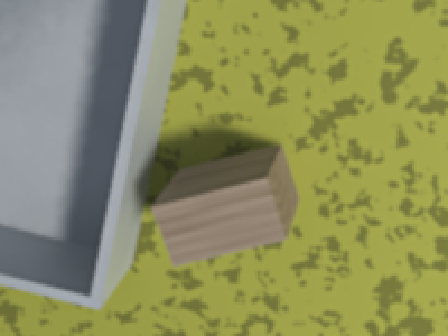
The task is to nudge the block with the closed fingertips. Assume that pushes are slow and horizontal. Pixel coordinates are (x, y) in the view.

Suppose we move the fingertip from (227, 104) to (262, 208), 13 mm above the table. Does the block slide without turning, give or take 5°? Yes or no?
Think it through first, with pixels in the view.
In the view, it goes mostly down.
The center of mass is at (230, 202). Projected to the push's height, it's at (232, 197).
The push's line passes right of the center of mass.
Pushing down, right of the center of mass, turns it clockwise.
Answer: No
